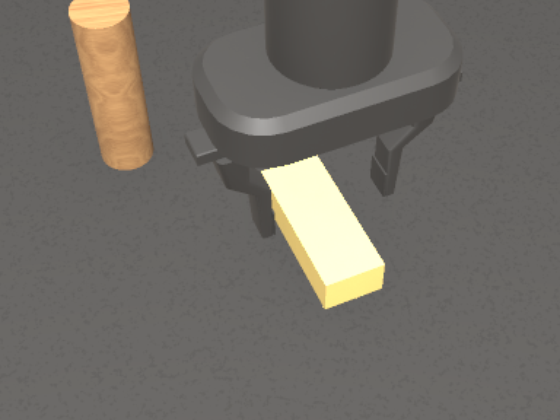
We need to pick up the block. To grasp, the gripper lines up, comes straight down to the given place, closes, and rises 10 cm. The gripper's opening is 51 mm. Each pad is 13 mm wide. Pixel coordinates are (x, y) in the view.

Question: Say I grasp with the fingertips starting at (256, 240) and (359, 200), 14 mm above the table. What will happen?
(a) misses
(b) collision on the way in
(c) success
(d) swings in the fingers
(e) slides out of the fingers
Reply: c
